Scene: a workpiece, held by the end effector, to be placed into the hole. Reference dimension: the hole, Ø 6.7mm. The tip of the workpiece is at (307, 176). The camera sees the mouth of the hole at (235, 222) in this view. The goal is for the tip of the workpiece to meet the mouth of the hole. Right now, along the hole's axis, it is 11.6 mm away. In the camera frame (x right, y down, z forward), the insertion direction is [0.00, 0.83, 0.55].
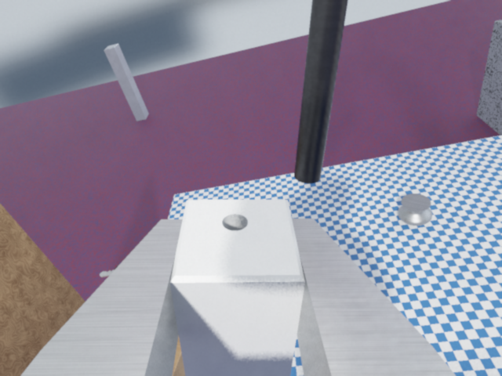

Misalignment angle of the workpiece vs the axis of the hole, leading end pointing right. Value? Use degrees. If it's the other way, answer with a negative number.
0
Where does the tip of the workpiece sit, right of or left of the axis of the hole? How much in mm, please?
Right, 17 mm
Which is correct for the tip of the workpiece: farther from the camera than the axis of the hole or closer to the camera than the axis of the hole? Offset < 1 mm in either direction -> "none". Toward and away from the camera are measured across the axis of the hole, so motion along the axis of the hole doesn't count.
Farther
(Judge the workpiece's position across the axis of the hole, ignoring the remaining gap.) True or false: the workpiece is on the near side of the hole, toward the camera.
False
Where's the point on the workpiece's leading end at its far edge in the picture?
(306, 169)
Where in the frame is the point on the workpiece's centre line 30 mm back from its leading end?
(323, 49)
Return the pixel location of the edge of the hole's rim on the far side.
(236, 214)
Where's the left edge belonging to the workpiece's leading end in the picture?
(294, 175)
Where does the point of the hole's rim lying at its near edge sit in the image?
(233, 230)
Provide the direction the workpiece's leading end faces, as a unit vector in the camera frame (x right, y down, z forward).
[0.00, 0.83, 0.55]
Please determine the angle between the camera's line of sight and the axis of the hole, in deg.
50 degrees
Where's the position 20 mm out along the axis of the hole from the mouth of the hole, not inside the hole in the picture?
(234, 153)
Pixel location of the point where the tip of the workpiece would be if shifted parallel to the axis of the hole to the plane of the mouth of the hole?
(302, 213)
